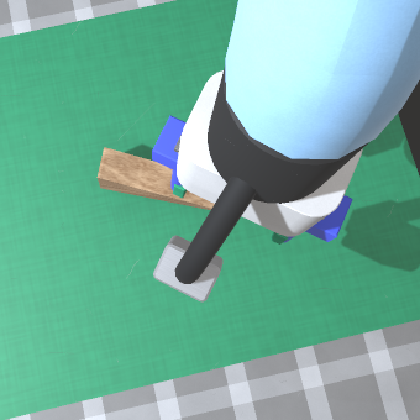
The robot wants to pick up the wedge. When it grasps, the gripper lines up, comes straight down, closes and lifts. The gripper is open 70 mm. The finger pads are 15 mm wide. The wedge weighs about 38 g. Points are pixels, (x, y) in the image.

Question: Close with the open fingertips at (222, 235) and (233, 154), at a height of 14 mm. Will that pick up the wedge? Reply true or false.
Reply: false
